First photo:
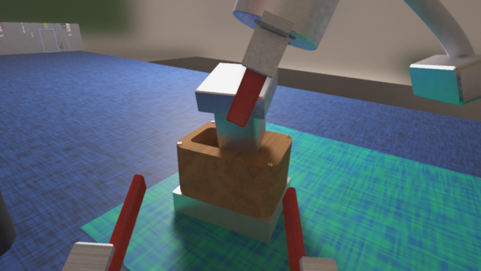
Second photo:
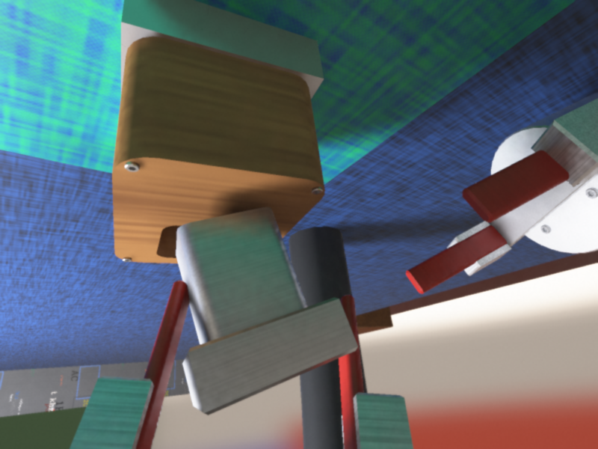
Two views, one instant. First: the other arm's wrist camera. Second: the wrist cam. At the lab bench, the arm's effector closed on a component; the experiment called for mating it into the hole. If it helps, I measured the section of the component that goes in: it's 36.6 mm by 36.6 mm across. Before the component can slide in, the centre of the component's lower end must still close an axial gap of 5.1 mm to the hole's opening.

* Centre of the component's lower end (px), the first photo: [242, 138]
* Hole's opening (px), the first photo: [217, 137]
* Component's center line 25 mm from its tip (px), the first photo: [241, 115]
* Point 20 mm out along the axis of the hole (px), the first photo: [217, 117]
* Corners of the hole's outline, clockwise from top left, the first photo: [187, 141], [209, 126], [245, 133], [227, 150]
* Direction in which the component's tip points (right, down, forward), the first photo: [0.05, 0.79, 0.62]
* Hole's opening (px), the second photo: [204, 244]
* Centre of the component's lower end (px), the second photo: [222, 233]
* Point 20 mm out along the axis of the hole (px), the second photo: [204, 286]
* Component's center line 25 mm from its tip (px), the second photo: [240, 291]
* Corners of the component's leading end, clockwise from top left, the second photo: [177, 225], [274, 205], [254, 239], [175, 258]
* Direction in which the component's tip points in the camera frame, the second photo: [-0.35, -0.89, 0.29]
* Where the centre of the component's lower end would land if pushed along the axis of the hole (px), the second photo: [222, 222]
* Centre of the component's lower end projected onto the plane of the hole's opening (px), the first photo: [242, 143]

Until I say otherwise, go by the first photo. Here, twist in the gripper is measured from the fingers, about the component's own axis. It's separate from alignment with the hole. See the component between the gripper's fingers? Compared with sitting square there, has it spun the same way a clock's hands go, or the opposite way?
It has spun the same way as a clock's hands, by 13°.

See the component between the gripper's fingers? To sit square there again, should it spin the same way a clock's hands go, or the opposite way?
It should spin the opposite way to a clock's hands, by 13°.

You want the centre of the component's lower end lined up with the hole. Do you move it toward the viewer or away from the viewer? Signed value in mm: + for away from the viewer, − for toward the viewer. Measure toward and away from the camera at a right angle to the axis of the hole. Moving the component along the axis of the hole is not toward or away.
12.9

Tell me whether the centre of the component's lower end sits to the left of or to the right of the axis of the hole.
Right

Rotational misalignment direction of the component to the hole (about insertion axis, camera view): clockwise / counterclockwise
counterclockwise

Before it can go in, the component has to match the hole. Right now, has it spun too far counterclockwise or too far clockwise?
counterclockwise

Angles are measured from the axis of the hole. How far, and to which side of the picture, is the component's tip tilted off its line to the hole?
5° to the right

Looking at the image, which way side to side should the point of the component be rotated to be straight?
Left

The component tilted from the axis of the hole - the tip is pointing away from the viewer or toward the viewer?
Away

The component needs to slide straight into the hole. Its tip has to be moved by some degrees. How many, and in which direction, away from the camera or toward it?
14 degrees, toward the camera.

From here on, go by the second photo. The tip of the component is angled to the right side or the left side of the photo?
It is angled to the left side.
